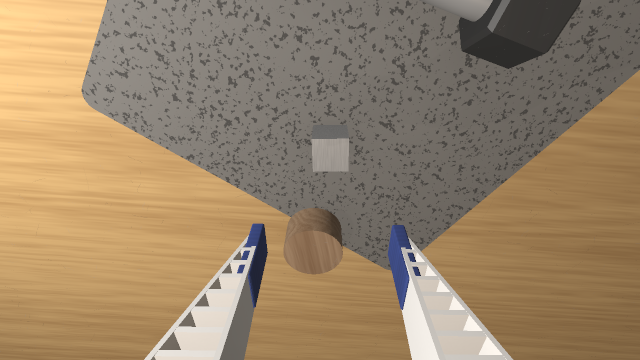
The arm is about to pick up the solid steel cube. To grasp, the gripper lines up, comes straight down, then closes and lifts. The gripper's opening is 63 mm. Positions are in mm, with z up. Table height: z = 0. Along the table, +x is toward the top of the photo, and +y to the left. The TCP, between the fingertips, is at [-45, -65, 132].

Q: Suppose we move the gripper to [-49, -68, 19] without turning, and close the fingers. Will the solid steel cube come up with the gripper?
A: Yes.

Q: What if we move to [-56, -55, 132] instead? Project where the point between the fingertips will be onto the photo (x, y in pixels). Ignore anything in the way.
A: [308, 255]

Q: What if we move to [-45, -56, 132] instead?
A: [311, 239]

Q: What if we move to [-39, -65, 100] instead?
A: [327, 194]

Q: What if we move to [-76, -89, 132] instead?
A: [369, 282]
